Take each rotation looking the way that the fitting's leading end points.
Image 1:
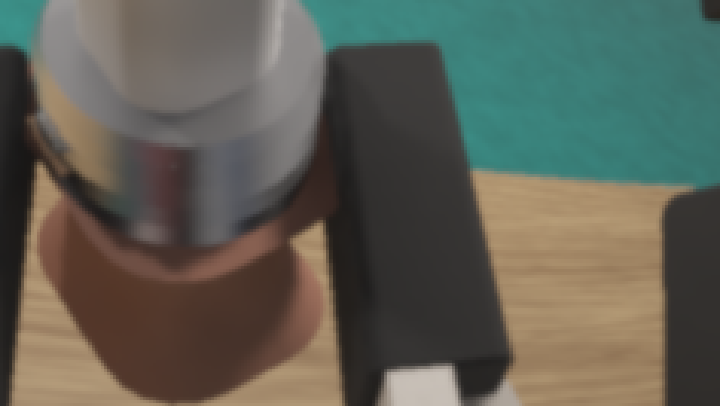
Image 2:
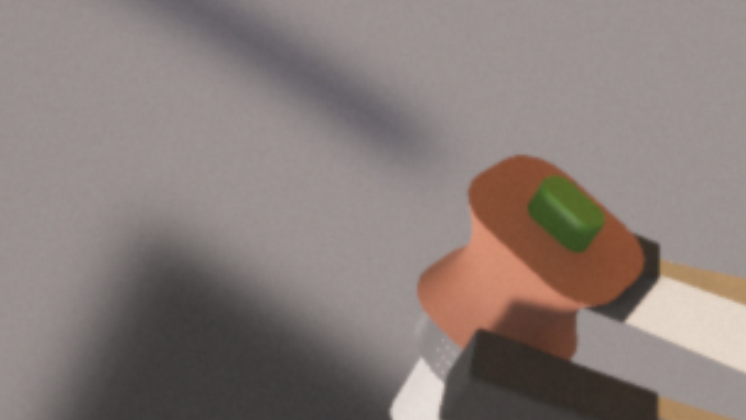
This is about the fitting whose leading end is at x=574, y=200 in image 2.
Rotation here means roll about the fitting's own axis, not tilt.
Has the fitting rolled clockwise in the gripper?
no
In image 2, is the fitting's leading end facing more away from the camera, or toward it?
toward
